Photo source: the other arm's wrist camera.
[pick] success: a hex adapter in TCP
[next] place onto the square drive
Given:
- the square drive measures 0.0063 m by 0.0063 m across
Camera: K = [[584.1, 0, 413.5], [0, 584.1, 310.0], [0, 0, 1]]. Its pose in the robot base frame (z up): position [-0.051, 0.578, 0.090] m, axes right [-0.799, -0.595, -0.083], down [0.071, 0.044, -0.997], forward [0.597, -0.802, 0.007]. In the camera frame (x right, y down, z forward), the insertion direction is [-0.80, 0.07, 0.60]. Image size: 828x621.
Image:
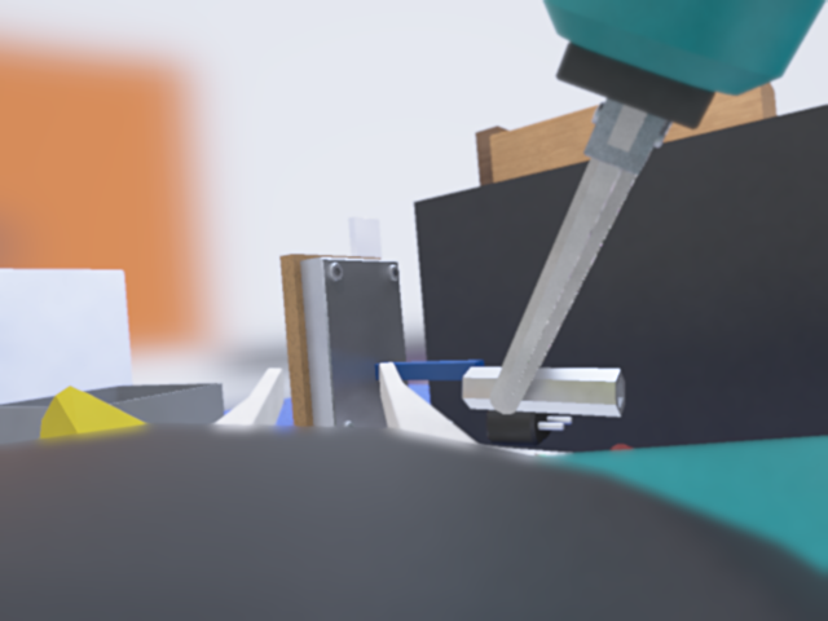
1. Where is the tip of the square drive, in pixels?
[480, 370]

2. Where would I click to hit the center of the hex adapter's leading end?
[470, 387]

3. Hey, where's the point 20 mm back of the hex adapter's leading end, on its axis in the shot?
[526, 389]

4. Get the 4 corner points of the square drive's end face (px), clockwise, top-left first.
[474, 362], [483, 360], [485, 377], [476, 380]

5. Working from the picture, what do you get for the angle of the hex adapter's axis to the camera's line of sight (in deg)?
64

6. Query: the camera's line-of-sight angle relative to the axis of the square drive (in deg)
59

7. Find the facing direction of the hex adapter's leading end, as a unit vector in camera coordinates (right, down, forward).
[-0.85, 0.04, 0.53]

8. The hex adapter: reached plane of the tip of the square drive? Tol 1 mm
Yes

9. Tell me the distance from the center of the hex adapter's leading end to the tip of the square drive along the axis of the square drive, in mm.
1

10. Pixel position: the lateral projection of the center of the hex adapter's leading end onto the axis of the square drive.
[481, 370]

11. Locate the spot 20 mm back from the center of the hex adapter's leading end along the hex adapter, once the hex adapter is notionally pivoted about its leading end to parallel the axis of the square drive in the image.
[524, 388]

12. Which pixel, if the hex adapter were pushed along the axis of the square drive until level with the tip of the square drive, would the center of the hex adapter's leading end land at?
[468, 387]

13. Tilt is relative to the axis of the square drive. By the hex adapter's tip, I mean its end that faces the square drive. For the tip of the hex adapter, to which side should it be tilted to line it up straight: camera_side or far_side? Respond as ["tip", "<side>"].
["tip", "far_side"]

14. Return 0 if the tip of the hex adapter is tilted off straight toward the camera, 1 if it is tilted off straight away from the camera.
0

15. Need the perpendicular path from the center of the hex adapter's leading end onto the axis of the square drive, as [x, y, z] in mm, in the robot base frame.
[0.0, -8.6, 4.8]

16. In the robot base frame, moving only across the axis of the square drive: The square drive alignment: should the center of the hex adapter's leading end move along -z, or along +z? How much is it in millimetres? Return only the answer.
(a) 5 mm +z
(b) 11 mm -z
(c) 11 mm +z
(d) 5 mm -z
a

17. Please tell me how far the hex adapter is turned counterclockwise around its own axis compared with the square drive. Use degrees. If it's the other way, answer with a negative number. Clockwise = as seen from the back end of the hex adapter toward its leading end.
22

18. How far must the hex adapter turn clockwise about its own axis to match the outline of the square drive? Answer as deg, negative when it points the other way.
22

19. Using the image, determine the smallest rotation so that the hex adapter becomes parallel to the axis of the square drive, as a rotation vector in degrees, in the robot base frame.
[0, 2, -5]

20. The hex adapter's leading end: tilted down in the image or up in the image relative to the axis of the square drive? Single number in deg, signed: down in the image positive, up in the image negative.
-1

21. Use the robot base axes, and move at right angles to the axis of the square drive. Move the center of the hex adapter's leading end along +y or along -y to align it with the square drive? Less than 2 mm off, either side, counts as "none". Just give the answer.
-y

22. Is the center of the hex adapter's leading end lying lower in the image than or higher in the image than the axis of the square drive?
Lower

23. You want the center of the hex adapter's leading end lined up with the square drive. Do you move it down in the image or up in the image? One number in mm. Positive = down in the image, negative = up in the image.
-6

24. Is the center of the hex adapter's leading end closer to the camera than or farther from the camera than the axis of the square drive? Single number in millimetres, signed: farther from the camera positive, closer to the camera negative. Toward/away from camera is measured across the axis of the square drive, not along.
-8

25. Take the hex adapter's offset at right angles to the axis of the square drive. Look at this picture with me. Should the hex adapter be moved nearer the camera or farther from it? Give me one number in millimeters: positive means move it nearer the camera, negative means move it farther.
-8 mm
